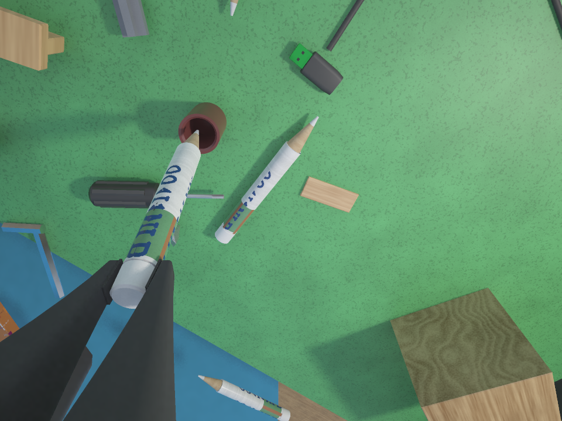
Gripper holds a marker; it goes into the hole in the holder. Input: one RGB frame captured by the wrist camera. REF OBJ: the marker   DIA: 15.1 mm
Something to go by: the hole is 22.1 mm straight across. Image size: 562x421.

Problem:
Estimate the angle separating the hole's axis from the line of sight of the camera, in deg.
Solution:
22°

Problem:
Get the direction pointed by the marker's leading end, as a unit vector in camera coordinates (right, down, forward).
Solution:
[0.00, -0.64, 0.77]

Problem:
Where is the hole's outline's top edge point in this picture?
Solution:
(197, 118)

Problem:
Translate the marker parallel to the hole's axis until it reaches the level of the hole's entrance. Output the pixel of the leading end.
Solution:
(198, 130)

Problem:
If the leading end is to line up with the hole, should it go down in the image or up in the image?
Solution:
Down

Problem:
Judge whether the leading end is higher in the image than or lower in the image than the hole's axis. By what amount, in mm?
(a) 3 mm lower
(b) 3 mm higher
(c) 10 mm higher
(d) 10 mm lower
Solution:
b

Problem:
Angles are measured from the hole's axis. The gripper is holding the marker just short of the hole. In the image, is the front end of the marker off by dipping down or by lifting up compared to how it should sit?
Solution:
up

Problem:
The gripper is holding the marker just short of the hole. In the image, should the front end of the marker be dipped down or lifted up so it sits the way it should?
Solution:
down

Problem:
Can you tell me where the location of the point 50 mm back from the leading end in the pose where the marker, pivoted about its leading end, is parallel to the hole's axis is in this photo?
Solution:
(178, 156)

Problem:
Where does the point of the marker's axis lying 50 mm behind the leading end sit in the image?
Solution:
(181, 170)

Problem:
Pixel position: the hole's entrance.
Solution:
(199, 134)

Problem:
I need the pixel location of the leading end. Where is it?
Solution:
(197, 130)

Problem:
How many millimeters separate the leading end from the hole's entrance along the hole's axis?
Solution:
1 mm
